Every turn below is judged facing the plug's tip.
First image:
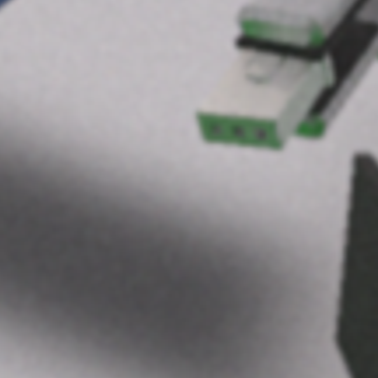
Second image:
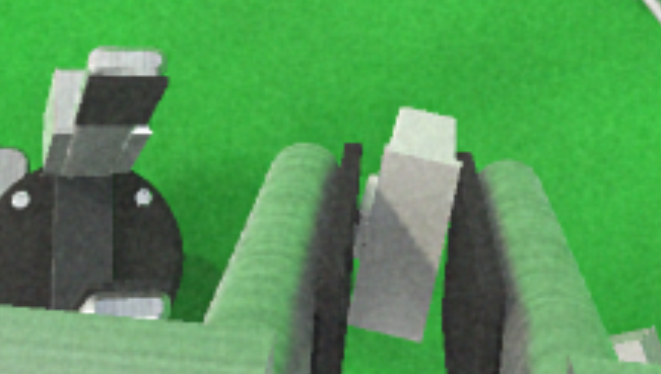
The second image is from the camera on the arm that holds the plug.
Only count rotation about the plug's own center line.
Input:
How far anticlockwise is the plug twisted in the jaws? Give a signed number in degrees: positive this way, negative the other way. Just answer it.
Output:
7.5

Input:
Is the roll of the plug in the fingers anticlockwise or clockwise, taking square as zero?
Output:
Anticlockwise

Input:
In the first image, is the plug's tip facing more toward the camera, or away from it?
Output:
Toward
